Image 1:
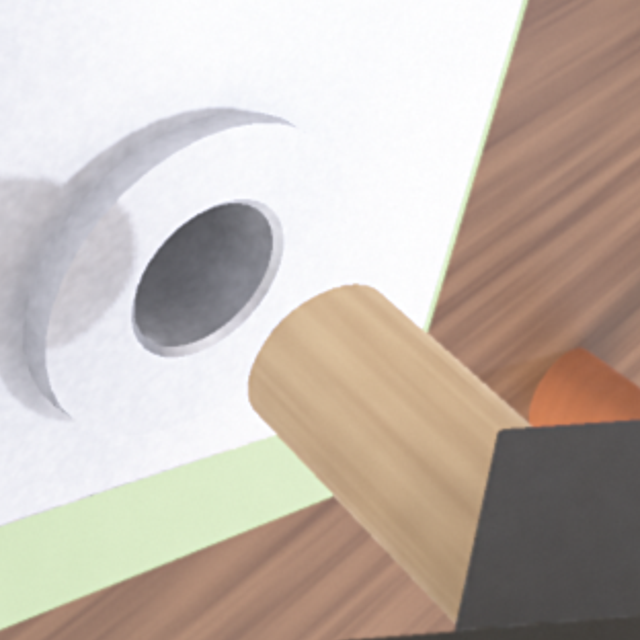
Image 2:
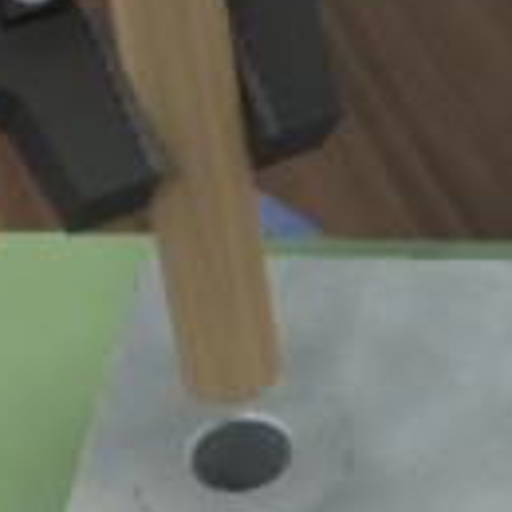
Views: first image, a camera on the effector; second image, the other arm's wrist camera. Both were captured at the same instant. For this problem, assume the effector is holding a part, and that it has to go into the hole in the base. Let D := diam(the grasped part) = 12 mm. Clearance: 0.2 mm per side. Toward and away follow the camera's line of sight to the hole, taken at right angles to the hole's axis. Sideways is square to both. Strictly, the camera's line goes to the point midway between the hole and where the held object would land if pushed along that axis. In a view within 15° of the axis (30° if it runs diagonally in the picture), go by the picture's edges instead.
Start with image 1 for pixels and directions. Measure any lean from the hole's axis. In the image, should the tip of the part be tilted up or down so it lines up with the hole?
down

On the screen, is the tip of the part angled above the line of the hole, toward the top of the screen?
Yes

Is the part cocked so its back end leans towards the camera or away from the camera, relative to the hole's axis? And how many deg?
Towards, 3°

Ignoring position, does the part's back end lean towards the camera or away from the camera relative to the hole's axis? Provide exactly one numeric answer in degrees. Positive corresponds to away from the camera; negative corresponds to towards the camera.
-3

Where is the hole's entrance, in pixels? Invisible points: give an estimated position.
(211, 277)

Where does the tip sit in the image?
(315, 346)

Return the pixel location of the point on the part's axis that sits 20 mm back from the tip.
(472, 498)

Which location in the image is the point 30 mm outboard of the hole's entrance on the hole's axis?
(478, 449)

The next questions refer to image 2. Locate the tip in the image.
(233, 379)

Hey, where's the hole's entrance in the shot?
(241, 451)

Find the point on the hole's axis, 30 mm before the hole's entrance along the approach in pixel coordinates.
(223, 274)

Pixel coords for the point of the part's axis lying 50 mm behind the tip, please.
(172, 24)

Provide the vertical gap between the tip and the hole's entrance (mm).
13 mm

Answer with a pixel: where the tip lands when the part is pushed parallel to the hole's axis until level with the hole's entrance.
(240, 451)

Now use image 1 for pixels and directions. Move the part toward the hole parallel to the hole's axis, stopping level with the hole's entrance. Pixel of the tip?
(210, 279)

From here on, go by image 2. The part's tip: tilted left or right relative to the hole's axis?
Right

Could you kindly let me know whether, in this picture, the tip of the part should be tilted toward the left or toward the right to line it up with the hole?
The tip should be tilted toward the left.
